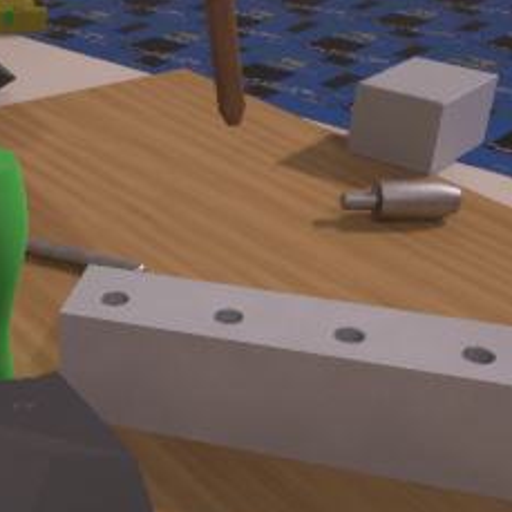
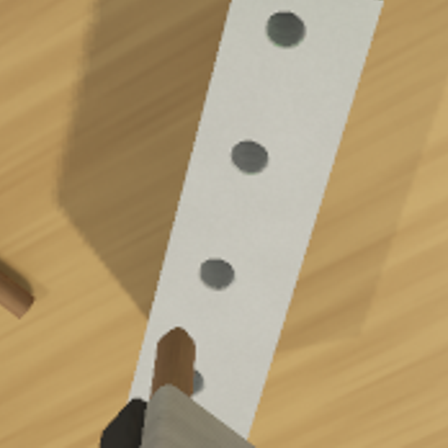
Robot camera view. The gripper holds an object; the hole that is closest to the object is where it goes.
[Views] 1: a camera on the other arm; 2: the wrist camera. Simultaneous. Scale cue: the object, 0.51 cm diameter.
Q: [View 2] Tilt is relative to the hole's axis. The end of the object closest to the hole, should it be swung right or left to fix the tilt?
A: It should be swung right.
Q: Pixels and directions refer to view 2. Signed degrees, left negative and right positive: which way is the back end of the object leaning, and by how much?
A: +5°
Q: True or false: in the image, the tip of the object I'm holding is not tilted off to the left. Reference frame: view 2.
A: False
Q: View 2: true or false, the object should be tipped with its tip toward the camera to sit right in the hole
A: true
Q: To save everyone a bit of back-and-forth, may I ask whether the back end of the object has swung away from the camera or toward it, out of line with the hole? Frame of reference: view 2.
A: Toward
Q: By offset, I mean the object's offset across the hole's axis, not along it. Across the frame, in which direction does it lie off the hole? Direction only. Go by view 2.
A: left
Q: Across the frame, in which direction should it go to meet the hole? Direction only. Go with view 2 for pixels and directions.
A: right
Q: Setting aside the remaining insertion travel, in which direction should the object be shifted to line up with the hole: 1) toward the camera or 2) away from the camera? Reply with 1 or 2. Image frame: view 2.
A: 2
